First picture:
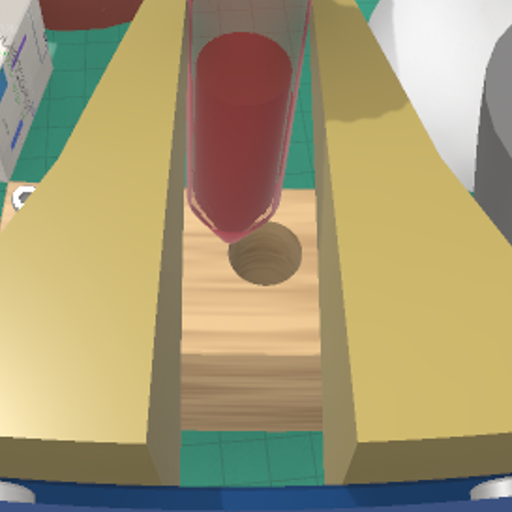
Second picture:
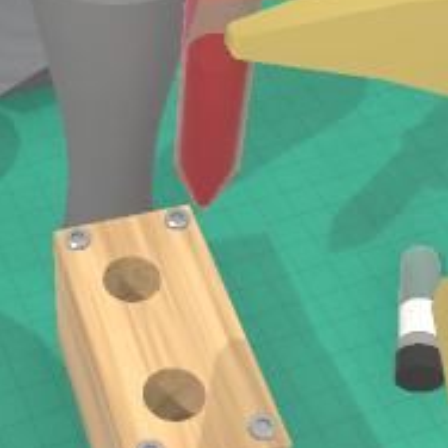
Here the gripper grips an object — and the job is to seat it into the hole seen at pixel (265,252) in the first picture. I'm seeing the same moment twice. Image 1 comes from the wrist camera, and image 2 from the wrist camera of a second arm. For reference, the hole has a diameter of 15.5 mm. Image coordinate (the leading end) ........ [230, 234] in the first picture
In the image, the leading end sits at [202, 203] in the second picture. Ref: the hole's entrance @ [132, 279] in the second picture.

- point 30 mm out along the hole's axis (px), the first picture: [270, 173]
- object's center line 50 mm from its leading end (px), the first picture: [247, 33]
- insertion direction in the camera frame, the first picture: [-0.04, 0.67, 0.74]
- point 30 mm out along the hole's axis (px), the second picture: [136, 201]
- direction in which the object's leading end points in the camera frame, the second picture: [0.02, 0.61, 0.79]
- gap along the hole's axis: 32.6 mm
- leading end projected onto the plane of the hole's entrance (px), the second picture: [191, 288]
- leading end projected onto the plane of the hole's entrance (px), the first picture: [230, 314]
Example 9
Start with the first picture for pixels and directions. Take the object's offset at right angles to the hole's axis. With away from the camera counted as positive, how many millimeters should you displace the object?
14.4 mm
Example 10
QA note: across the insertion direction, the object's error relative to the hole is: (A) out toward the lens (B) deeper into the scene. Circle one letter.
A
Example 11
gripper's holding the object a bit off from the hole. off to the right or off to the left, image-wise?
to the left
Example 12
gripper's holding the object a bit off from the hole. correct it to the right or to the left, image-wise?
to the right
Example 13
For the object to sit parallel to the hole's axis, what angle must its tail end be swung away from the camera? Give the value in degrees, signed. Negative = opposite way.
0
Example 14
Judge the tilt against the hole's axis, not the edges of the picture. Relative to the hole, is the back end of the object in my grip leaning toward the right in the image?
Yes
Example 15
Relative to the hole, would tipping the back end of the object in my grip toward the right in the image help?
No
